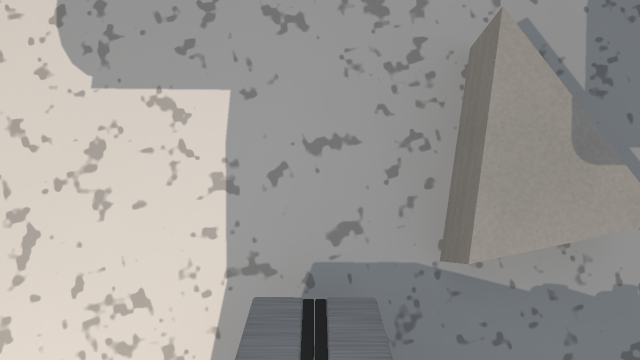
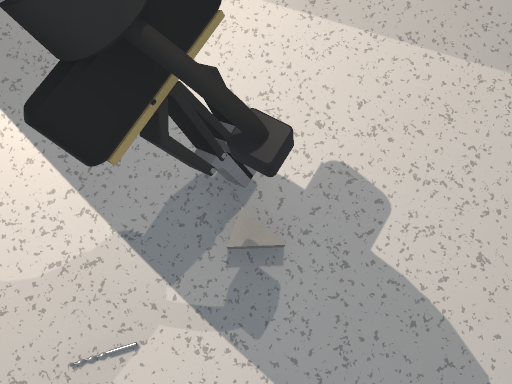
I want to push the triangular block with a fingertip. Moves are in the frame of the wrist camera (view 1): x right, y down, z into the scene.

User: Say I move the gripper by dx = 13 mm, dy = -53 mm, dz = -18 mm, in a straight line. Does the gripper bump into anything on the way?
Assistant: No

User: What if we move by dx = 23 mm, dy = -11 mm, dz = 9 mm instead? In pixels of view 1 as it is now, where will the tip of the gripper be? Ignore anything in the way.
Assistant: (421, 282)
